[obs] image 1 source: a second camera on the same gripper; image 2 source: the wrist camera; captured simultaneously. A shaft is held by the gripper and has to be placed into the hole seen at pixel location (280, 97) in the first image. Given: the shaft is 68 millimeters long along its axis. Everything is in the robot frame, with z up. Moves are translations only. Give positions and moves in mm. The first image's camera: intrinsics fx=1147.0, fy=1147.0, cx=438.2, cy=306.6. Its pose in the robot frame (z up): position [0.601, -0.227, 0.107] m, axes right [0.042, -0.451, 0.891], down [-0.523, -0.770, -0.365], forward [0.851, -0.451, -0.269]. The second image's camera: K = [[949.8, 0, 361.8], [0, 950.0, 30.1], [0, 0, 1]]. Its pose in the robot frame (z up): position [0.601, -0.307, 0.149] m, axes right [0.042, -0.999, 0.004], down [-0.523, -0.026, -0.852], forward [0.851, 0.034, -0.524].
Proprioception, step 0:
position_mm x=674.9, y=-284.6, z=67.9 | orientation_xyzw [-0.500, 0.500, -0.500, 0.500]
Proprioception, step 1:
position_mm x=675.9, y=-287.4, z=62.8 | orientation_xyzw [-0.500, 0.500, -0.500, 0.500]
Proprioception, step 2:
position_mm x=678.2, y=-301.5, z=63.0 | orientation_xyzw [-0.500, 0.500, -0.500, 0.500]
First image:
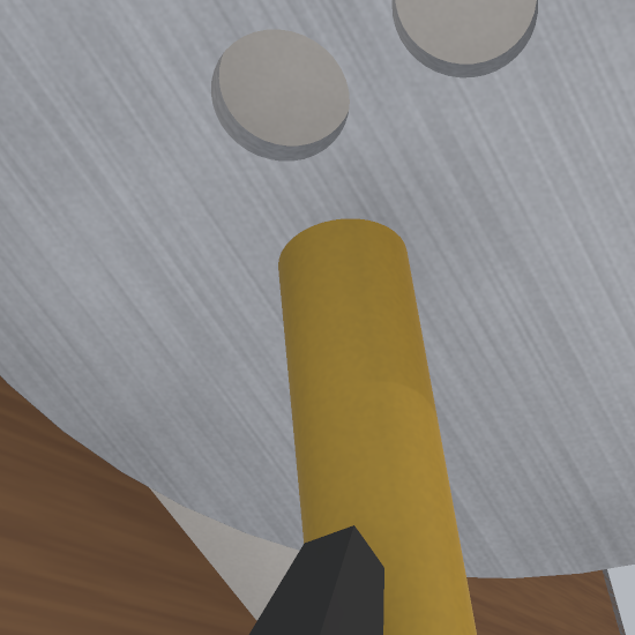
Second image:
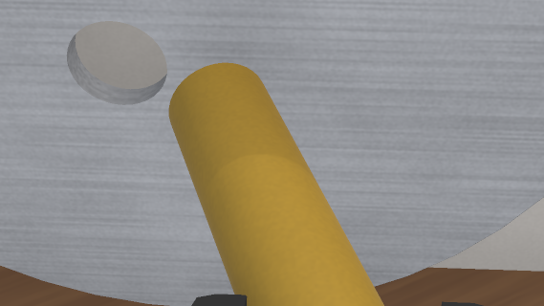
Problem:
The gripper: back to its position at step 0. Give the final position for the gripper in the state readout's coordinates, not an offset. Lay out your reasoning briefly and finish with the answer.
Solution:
Now at x=678.2, y=-301.5, z=63.0
Move by x=-3.3, y=16.9, z=4.9
x: 678.2 - 3.3 = 674.9
y: -301.5 + 16.9 = -284.6
z: 63.0 + 4.9 = 67.9
So: x=674.9, y=-284.6, z=67.9
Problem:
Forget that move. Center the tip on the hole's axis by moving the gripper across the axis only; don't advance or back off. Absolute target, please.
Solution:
x=678.2, y=-283.0, z=63.4
